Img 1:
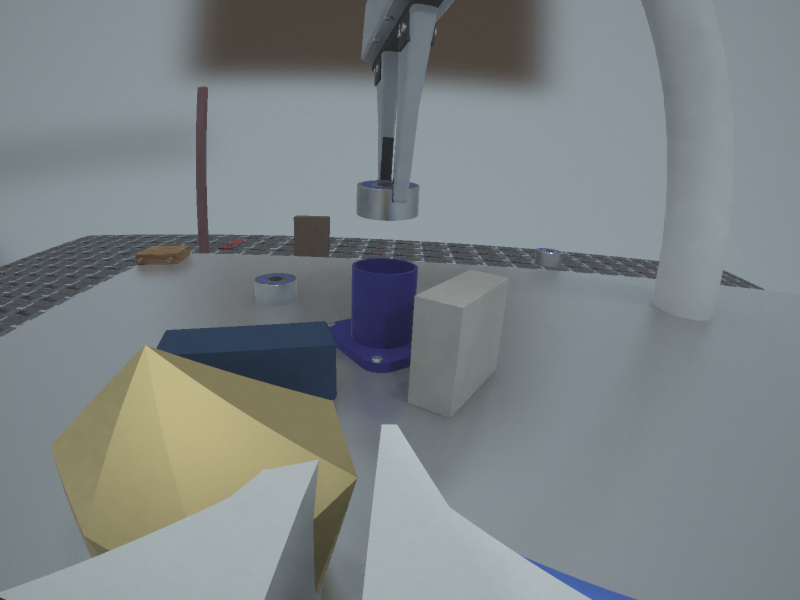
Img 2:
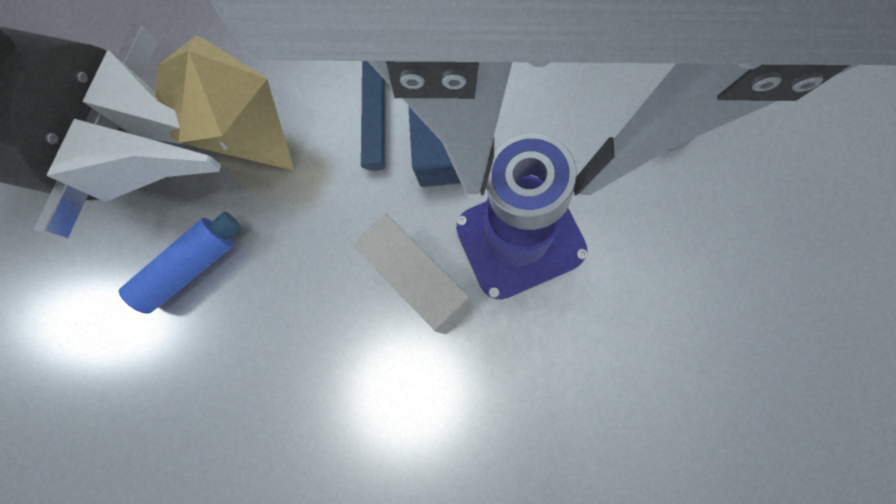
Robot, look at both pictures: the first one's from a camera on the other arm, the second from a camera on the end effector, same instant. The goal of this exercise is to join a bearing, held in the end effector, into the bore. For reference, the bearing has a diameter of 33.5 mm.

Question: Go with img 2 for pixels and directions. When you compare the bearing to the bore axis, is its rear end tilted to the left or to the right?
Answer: Left

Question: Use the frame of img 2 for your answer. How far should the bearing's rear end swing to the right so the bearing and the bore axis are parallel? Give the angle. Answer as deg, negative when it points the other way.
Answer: 6

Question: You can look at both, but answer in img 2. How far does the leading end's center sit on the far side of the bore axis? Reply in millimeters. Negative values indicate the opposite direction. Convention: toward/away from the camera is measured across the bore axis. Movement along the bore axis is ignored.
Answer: -0.1

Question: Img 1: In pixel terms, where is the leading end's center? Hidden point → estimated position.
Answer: [387, 213]

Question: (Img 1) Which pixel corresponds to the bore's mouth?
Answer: [385, 265]

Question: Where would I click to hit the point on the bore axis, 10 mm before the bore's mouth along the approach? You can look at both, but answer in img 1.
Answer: [385, 248]

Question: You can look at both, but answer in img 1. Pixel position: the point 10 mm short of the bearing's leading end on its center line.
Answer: [387, 195]

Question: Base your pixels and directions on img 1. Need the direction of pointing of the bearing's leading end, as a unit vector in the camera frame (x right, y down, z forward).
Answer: [-0.04, 0.91, 0.42]

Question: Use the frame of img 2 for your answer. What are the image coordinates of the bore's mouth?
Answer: [523, 212]

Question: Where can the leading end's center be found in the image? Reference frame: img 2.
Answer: [529, 190]

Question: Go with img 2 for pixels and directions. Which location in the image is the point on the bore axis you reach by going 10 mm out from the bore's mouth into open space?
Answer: [525, 205]

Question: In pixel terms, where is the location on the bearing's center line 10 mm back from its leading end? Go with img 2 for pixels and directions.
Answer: [529, 180]

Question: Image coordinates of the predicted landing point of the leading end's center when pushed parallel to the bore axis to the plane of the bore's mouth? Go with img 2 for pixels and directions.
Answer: [523, 212]

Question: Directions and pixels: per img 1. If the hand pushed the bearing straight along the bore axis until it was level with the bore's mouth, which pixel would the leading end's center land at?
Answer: [385, 265]
